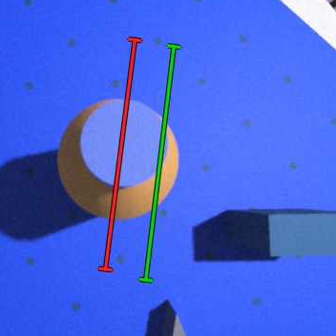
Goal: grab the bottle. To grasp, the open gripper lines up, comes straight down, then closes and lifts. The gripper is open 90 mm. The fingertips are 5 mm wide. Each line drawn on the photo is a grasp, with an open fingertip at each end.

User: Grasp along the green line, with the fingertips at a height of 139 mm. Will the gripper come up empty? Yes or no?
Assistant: Yes
